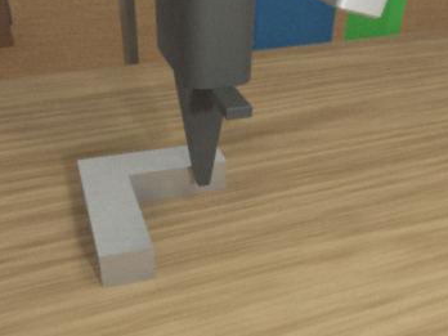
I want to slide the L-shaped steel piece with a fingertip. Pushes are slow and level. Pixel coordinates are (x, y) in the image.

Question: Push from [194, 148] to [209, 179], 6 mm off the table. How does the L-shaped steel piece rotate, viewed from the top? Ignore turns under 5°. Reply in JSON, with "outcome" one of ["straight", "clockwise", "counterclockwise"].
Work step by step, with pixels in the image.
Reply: In the image, it goes mostly down.
The center of mass is at [138, 196]. Projected to the push's height, it's at [138, 202].
The push's line passes right of the center of mass.
Pushing down, right of the center of mass, turns it clockwise.
Answer: {"outcome": "clockwise"}
